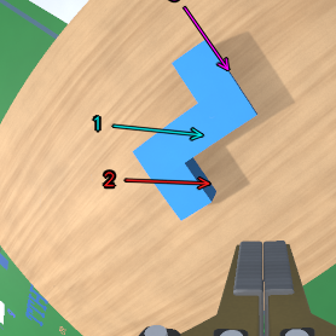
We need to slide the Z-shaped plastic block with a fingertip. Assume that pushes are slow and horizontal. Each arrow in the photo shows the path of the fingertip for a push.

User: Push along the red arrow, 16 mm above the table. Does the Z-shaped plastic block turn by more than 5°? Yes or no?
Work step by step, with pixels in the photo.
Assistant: The push goes from [125, 180] to [208, 183].
In the photo, it goes mostly right.
The center of mass is at [194, 131].
The push's line passes below the center of mass.
Pushing right, below the center of mass, turns it counterclockwise.
Answer: Yes
